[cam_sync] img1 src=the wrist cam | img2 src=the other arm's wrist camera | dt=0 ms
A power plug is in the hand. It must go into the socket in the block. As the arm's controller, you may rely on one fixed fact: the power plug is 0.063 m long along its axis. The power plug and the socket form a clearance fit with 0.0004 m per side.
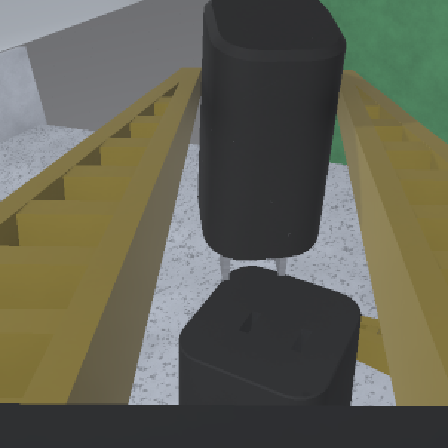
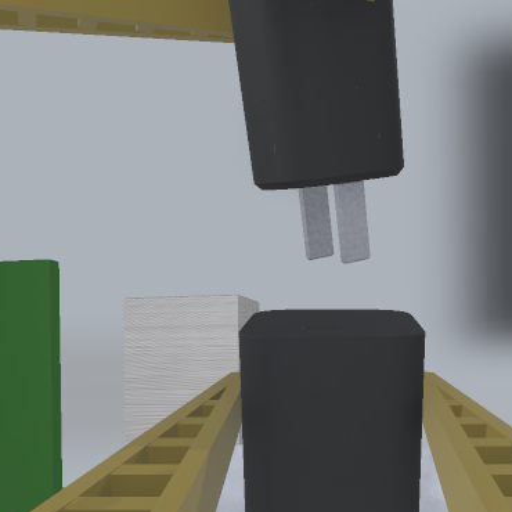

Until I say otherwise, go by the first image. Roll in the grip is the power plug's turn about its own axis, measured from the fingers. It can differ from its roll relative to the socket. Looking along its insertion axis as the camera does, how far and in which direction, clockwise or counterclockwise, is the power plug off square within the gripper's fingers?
It's 11° counterclockwise off square in the fingers.
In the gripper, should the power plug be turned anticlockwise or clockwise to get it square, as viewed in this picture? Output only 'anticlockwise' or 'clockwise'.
clockwise
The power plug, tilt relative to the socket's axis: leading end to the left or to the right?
left
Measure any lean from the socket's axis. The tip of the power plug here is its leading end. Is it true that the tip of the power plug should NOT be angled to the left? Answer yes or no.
yes
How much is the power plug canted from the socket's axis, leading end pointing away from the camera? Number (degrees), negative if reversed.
7
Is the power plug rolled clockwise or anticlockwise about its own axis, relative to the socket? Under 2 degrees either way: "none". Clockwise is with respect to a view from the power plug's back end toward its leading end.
anticlockwise
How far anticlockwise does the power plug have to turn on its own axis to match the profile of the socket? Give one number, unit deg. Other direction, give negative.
-35
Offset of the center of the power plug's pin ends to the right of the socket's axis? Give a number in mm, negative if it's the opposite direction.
-6
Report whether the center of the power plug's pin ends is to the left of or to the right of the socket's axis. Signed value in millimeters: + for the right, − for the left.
-6
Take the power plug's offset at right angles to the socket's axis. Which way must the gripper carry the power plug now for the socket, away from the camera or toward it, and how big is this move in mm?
Toward the camera, 6 mm.
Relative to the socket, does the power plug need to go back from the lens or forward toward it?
Forward toward the lens, 6 mm.
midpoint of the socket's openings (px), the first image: [275, 330]
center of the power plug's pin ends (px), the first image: [251, 268]
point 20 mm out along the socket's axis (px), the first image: [280, 257]
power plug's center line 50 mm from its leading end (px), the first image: [268, 79]
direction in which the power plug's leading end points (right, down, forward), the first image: [-0.08, 0.87, 0.49]
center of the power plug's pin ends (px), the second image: [337, 259]
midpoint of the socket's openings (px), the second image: [322, 322]
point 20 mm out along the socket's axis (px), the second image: [322, 220]
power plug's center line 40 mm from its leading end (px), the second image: [315, 49]
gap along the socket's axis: 12 mm
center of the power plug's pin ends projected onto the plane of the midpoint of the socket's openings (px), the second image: [337, 316]
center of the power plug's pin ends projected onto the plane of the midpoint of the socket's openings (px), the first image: [249, 311]
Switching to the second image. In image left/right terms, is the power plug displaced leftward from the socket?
No
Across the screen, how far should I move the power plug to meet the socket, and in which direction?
3 mm to the left
